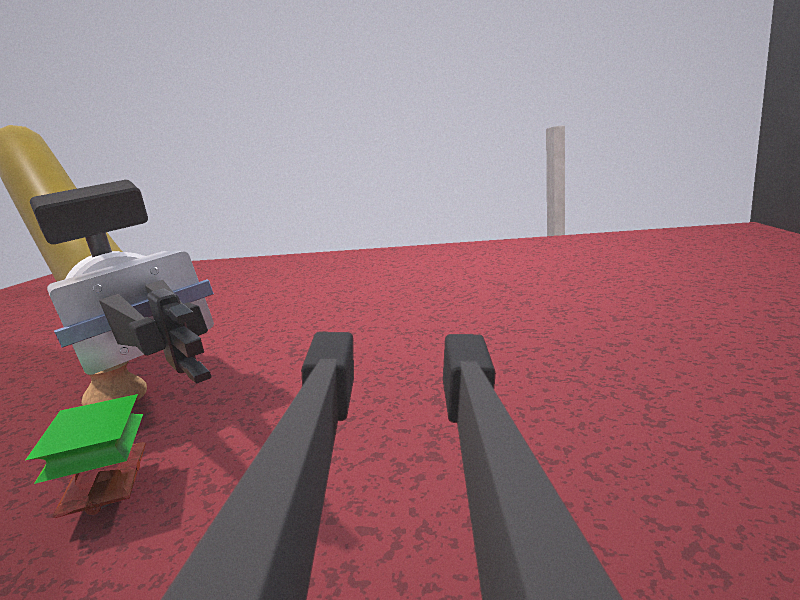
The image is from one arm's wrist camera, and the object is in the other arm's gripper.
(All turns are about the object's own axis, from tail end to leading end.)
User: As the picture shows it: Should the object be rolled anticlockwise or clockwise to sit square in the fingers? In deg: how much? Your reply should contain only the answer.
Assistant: 4° anticlockwise
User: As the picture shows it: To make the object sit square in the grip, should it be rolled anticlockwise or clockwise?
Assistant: anticlockwise
